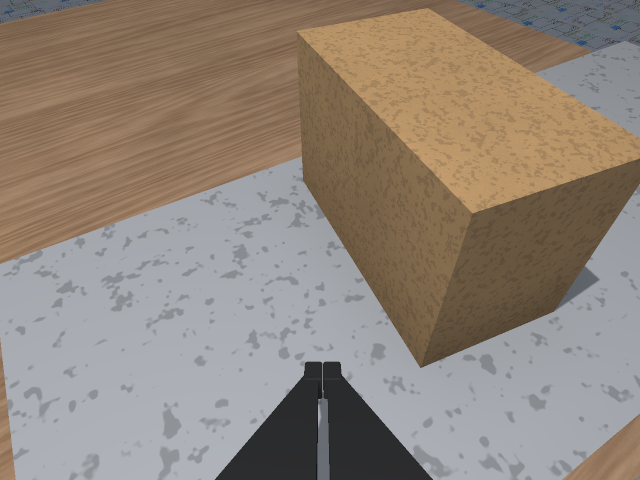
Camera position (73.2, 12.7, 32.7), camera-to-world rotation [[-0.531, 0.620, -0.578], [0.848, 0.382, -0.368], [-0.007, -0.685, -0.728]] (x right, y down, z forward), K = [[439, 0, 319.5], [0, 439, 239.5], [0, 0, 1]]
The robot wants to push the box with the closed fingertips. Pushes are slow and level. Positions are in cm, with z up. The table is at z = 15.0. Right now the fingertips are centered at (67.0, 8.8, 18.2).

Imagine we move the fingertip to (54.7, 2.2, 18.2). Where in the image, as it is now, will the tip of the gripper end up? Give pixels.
(337, 143)

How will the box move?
It slides, and turns clockwise by about 10° (seen from above).
